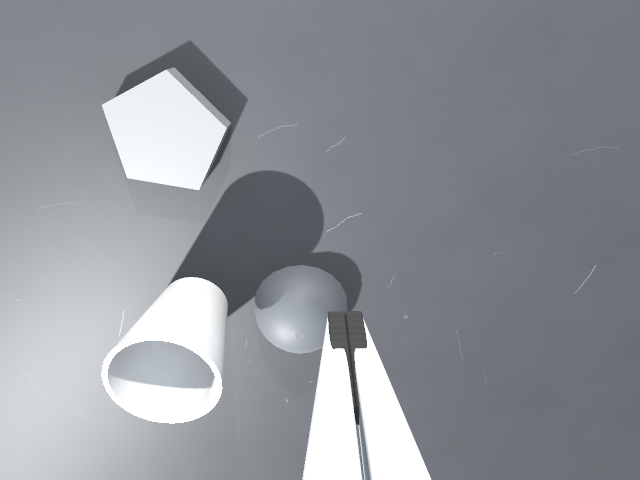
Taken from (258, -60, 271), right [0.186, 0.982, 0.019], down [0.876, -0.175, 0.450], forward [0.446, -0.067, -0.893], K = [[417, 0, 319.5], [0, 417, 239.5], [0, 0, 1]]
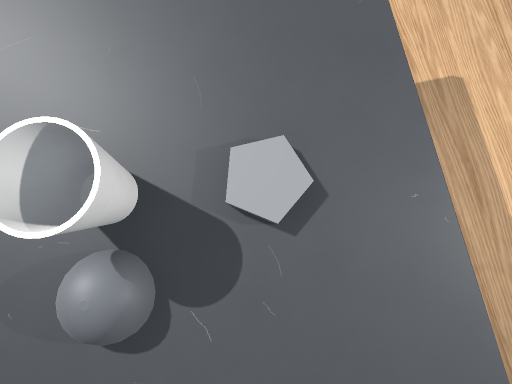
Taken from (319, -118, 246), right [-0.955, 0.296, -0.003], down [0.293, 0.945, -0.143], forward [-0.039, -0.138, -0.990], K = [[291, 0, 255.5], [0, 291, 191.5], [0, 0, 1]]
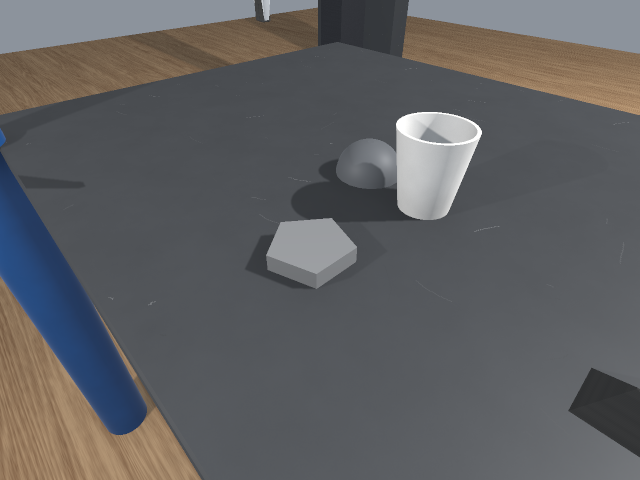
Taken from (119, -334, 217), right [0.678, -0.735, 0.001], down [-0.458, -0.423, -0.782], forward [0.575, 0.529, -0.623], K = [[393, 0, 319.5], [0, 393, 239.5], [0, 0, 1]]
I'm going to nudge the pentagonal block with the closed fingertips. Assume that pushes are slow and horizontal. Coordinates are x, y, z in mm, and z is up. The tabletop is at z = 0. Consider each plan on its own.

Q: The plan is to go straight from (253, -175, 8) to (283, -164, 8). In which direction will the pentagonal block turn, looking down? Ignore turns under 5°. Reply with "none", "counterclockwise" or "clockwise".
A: none

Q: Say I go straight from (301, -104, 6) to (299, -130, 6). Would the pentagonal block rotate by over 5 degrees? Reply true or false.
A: false

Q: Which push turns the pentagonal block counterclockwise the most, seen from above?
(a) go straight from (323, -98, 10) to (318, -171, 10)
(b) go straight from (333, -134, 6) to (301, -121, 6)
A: (b)
